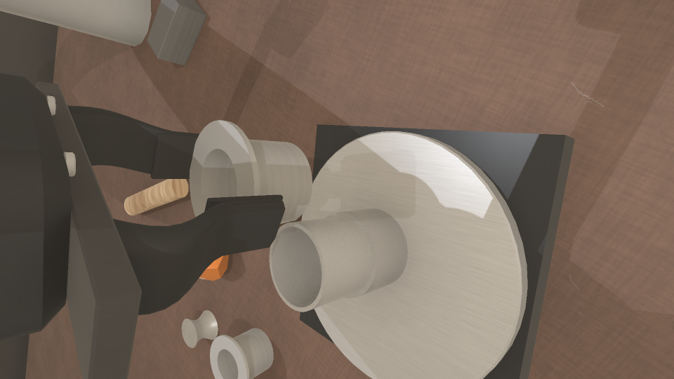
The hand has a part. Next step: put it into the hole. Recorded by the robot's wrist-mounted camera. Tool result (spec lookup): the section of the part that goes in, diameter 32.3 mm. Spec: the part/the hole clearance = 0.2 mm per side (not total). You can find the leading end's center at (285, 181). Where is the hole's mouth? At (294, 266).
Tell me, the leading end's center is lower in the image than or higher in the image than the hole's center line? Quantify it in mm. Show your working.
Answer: Leading end at (285, 181), hole at (294, 266)
Gap along the axis ≈ 1.5 mm
Pushed straight in, it lands at (287, 181)
Its miss has a component of 84.9 px up in the image
Scale that way ≈ 2.45 px/mm
Offset = 84.9 / 2.45 = 34.7 mm
Answer: higher, 34.7 mm
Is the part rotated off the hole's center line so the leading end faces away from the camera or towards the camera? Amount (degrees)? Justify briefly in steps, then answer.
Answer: If it were straight, the part would be seen about 53° from end-on
It's seen about 51° from end-on
Its back end leans 53 - 51 = 2° towards the camera, so its leading end points away from the camera
Answer: away, 2°
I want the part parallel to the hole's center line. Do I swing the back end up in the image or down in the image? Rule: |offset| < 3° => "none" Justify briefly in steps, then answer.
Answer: Leading end at (285, 181)
20 mm back along its center line: (241, 183)
If it were straight, that would be at (240, 182)
The difference has a component of 1.5 px down in the image
At about 2.72 px/mm, that's 1.5 / 2.72 = 0.6 mm
Its back end leans asin(0.6 / 20) = 2° that way, so its leading end points up in the image
Answer: none
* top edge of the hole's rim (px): (289, 226)
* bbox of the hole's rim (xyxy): [271, 226, 321, 307]
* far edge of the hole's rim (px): (271, 266)
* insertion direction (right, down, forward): [0.70, -0.03, 0.71]
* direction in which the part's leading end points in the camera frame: [0.67, -0.05, 0.74]
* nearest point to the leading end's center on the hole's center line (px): (291, 267)
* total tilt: 3°
